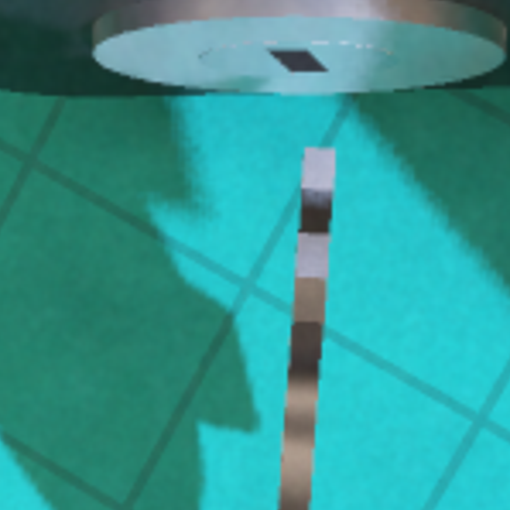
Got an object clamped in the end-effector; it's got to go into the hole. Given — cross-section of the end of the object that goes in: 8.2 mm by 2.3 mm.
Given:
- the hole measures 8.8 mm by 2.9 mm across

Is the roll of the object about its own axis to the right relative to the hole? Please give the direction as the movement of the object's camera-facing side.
Yes
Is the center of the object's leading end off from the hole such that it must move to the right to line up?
No
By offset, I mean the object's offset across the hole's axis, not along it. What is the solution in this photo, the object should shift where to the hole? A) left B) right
A
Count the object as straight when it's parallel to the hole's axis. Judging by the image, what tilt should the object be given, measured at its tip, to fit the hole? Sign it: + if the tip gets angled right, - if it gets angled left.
-4°
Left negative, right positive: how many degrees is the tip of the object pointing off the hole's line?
4°
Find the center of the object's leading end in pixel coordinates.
(320, 150)
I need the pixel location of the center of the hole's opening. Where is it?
(298, 60)
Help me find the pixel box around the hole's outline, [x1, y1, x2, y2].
[266, 48, 328, 72]
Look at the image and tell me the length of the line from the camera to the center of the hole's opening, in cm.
9.6 cm
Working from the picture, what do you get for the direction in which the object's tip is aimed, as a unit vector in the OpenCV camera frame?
[0.07, -1.00, -0.06]
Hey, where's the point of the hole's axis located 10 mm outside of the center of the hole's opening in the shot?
(297, 201)
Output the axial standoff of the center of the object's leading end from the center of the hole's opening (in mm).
6.2 mm
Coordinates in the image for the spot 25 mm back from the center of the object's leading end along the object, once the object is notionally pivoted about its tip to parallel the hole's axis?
(316, 495)
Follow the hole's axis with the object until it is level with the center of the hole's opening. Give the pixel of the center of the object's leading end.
(320, 63)
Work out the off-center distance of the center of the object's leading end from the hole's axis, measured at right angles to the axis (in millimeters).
1.9 mm
